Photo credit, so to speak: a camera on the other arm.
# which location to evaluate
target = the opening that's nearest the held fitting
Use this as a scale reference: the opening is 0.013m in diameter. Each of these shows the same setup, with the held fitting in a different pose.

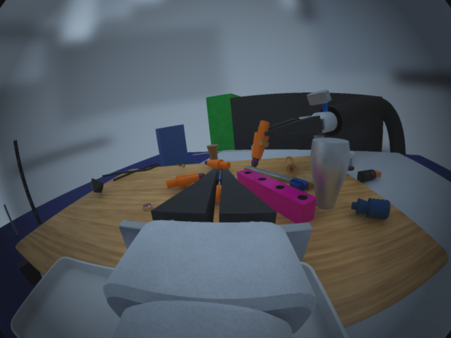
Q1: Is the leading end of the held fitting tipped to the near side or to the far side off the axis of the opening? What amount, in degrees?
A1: near side, 19 degrees
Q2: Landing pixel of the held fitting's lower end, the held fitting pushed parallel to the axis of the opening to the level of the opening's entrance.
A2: x=254, y=173

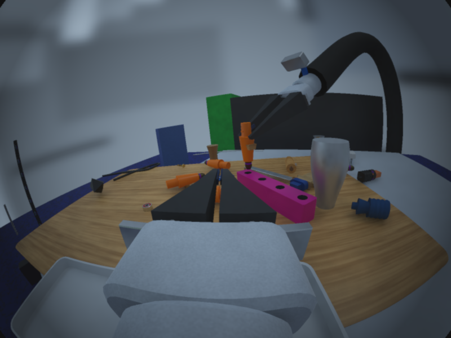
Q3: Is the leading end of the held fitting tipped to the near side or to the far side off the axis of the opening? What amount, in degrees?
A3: far side, 1 degree
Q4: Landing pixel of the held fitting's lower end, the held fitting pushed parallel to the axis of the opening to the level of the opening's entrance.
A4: x=248, y=171

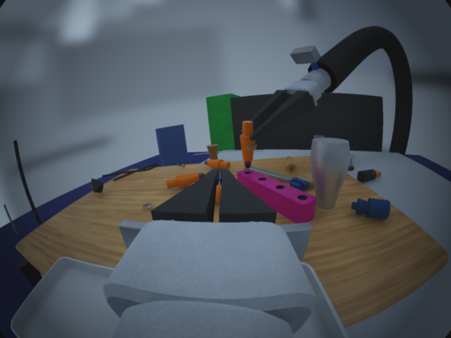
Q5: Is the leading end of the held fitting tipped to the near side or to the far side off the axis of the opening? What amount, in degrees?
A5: far side, 8 degrees
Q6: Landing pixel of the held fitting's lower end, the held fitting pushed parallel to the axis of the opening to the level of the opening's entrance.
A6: x=248, y=171

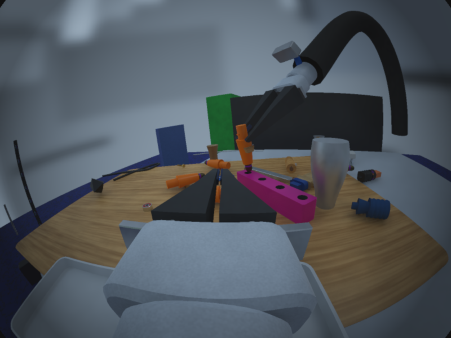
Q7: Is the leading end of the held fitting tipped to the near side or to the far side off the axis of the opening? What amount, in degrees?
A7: far side, 3 degrees
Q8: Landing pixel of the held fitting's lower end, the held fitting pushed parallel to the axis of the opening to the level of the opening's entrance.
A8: x=249, y=172

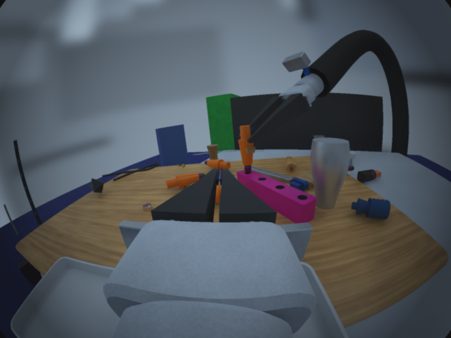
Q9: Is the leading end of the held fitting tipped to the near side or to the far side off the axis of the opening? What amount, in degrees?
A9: 0 degrees
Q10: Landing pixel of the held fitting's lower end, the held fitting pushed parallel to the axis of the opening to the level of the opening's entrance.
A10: x=248, y=172

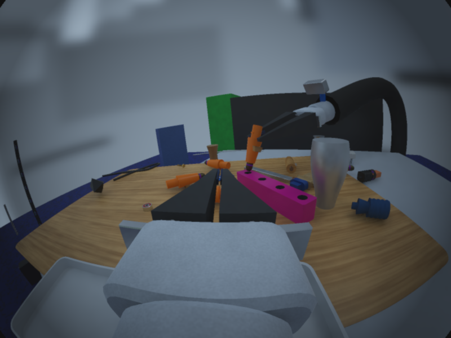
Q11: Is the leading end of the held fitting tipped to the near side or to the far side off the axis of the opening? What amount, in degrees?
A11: near side, 7 degrees
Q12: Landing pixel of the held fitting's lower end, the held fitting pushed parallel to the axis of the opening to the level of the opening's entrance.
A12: x=248, y=171

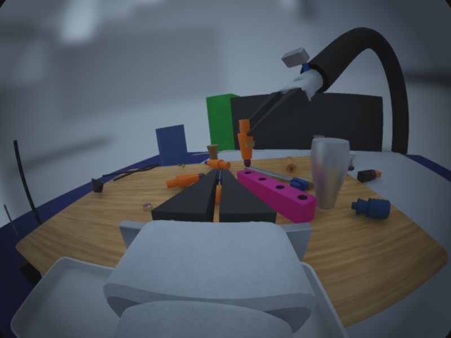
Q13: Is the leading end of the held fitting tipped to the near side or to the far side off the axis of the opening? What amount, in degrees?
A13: 0 degrees
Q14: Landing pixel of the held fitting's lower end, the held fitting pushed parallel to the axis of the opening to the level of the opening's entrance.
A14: x=248, y=172

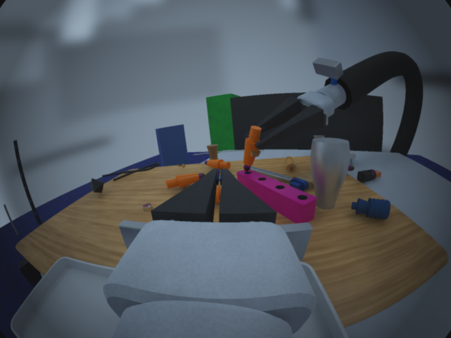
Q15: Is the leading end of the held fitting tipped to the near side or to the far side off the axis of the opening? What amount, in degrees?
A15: far side, 16 degrees
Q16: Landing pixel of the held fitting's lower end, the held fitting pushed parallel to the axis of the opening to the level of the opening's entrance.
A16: x=246, y=171
